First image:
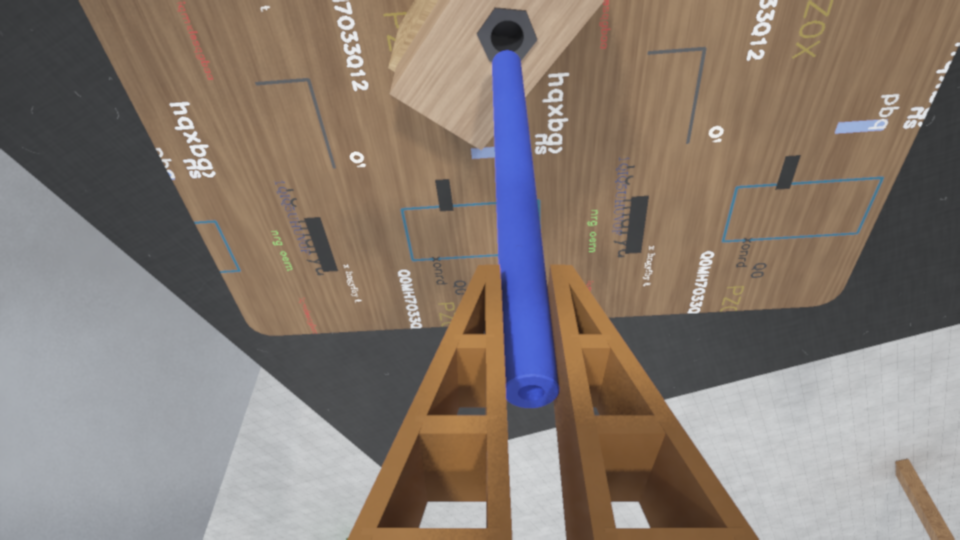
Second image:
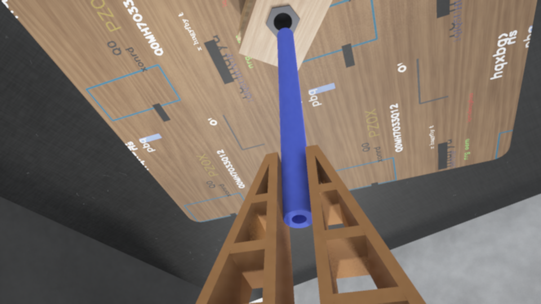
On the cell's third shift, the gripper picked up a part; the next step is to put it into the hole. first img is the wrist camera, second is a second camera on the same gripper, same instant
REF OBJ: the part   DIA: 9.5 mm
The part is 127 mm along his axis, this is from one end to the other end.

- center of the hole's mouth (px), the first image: [507, 37]
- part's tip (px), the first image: [506, 65]
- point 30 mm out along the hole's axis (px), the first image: [510, 75]
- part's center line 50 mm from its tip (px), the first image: [512, 147]
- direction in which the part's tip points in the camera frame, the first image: [0.00, -0.68, 0.73]
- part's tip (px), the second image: [285, 35]
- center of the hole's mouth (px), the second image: [282, 22]
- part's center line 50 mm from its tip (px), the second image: [288, 81]
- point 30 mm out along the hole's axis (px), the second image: [284, 43]
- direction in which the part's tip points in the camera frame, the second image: [0.00, -0.68, 0.74]
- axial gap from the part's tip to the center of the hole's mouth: 22 mm
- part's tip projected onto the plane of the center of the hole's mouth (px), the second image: [284, 21]
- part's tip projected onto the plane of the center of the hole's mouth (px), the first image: [504, 38]

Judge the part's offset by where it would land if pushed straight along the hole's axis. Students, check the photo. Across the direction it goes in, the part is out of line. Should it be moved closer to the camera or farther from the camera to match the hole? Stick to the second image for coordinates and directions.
Farther

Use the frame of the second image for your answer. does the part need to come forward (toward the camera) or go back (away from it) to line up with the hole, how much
back, 1 mm

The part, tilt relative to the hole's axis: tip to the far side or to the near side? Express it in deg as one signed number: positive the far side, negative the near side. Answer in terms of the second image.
0
